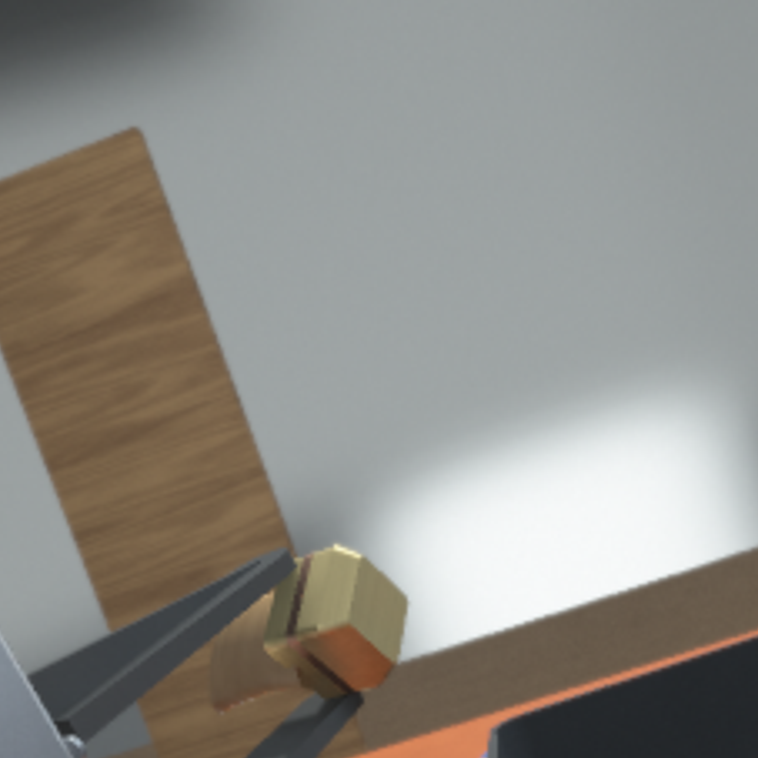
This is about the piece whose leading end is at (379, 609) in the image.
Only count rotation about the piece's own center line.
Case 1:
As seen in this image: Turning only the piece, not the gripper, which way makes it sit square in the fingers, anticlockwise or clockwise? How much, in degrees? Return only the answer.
30.2 deg clockwise
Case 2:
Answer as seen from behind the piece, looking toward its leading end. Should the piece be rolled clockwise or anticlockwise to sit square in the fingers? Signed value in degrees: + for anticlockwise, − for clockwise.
+30.2
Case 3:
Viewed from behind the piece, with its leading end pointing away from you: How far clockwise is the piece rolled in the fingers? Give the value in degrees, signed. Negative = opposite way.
+30.2
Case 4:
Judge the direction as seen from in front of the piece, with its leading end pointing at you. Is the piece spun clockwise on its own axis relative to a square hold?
no
